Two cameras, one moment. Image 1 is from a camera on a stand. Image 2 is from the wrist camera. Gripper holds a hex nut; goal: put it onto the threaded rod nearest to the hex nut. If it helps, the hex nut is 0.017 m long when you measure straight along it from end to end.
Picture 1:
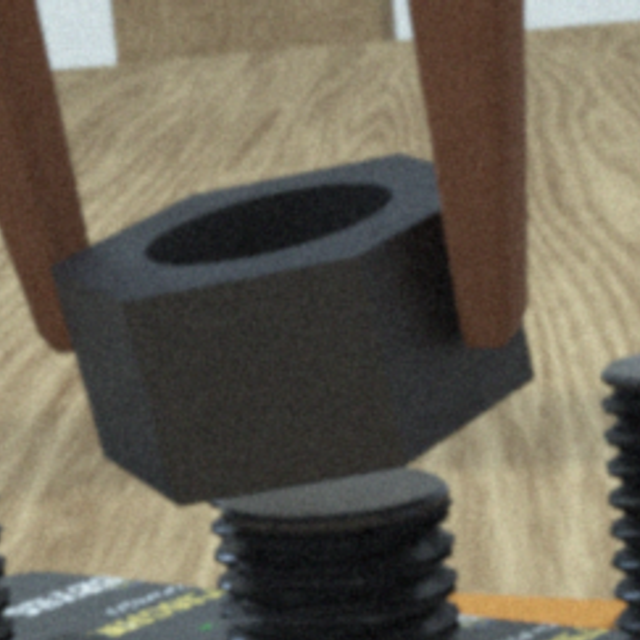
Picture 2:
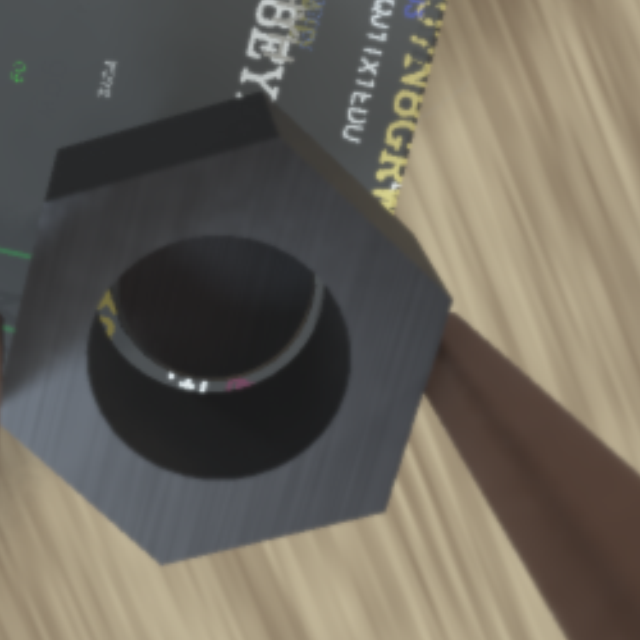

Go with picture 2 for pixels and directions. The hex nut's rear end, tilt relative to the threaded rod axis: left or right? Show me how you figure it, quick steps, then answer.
Leading end at (208, 286)
10 mm back along its center line: (213, 327)
If it were straight, that would be at (223, 307)
The difference has a component of 9.1 px left
At about 12.08 px/mm, that's 9.1 / 12.08 = 0.8 mm
Its rear end leans asin(0.8 / 10) = 5° that way, so its leading end points right
Final answer: Left
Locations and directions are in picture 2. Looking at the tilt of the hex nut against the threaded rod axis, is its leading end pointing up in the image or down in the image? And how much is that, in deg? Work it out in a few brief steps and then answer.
Leading end at (208, 286)
10 mm back along its center line: (213, 327)
If it were straight, that would be at (223, 307)
The difference has a component of 20.0 px down in the image
At about 11.93 px/mm, that's 20.0 / 11.93 = 1.7 mm
Its rear end leans asin(1.7 / 10) = 10° that way, so its leading end points up in the image
Final answer: Up, 10°
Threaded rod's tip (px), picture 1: (333, 490)
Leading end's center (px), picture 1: (317, 420)
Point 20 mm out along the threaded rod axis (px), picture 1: (310, 248)
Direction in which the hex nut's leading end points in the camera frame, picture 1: [0.22, 0.89, 0.40]
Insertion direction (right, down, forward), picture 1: [0.08, 0.95, 0.29]
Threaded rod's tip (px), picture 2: (214, 282)
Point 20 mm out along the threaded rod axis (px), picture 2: (246, 327)
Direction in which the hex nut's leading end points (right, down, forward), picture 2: [0.08, -0.24, 0.97]
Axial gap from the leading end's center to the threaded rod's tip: 5.7 mm
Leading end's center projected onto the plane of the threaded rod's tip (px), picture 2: (201, 275)
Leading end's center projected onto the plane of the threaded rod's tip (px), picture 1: (323, 488)
